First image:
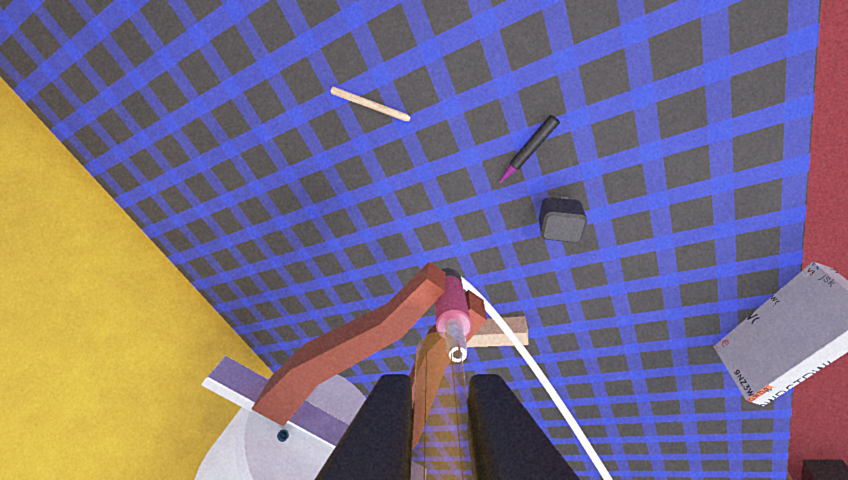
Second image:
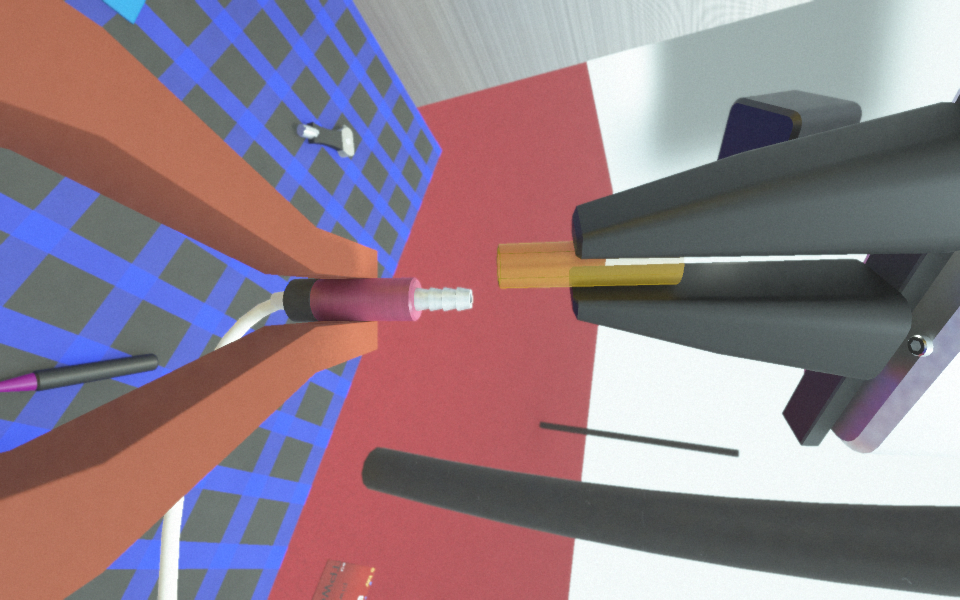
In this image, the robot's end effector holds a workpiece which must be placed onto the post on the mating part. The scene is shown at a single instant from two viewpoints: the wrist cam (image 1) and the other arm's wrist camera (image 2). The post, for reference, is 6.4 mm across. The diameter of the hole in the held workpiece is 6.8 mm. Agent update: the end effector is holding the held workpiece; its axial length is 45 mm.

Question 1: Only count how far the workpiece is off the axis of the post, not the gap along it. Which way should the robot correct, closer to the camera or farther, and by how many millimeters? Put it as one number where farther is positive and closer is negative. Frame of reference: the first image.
+7 mm
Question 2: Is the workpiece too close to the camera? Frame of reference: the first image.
Yes.
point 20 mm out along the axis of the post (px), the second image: (546, 298)
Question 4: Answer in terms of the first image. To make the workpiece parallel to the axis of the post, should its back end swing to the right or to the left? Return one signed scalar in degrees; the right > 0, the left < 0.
1
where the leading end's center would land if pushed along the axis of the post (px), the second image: (471, 266)
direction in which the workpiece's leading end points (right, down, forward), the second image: [-0.99, 0.02, 0.15]
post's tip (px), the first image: (457, 354)
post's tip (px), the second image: (470, 298)
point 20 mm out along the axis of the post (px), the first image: (465, 407)
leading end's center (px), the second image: (498, 266)
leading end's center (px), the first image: (438, 350)
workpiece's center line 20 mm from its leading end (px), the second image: (575, 263)
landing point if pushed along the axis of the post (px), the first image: (437, 334)
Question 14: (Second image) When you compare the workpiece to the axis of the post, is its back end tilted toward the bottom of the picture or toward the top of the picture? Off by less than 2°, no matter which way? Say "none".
none
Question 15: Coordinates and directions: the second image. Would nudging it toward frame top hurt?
Yes
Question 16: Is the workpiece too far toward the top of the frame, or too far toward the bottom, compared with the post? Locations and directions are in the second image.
Too far toward the top
